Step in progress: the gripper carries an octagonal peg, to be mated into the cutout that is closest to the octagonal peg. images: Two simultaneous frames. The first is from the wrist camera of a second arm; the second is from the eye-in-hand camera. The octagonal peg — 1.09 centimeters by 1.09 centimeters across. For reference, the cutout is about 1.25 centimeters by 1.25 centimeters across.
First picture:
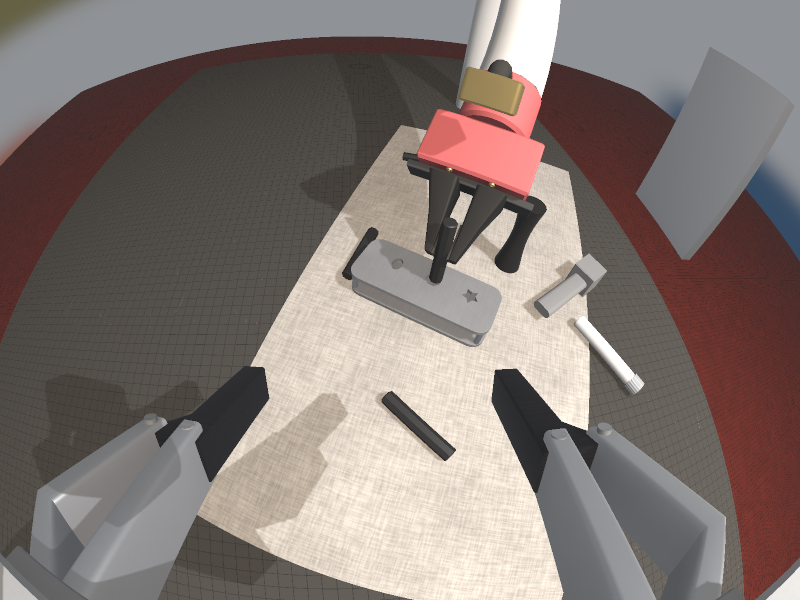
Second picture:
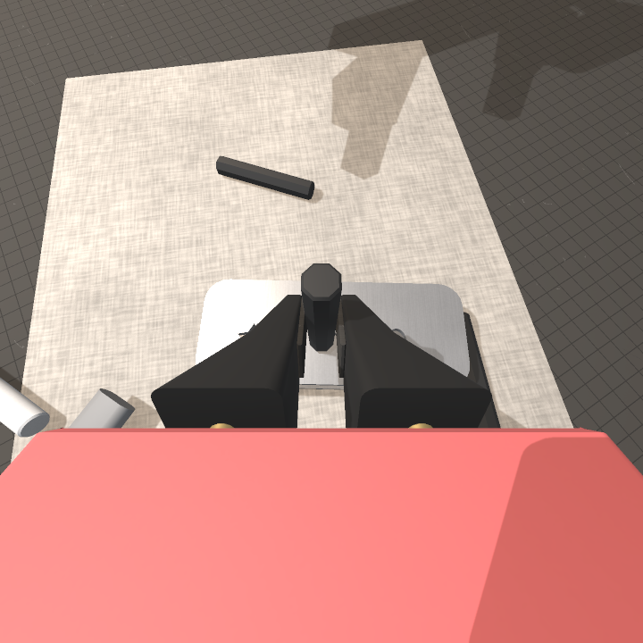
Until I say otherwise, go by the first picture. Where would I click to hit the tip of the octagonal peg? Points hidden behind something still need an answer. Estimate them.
[435, 278]
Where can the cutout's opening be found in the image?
[433, 279]
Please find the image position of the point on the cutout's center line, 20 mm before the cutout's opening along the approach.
[437, 264]
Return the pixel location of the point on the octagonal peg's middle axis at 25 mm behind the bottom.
[440, 259]
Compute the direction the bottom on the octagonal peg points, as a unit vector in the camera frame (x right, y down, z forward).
[-0.09, 0.58, 0.81]
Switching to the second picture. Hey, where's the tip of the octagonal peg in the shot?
[321, 340]
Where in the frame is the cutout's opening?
[324, 340]
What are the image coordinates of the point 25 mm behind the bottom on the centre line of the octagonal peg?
[321, 324]
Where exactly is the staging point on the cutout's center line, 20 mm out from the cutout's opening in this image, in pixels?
[325, 328]
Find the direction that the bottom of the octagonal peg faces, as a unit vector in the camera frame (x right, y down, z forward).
[0.00, 0.31, 0.95]
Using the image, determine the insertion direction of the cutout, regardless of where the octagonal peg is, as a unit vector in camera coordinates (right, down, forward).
[0.00, 0.31, 0.95]
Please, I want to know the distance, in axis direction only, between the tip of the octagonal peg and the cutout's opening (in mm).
1.6
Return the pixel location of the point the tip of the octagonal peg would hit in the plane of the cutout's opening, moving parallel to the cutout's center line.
[321, 341]
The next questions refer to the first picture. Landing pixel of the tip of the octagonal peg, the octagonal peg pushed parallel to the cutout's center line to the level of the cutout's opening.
[435, 280]
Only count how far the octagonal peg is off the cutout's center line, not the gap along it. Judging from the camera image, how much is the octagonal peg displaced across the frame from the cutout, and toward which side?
1.6 mm toward the right
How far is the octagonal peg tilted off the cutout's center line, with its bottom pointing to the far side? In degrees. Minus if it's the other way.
0
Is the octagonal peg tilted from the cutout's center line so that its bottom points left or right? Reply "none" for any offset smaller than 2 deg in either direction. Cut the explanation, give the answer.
none
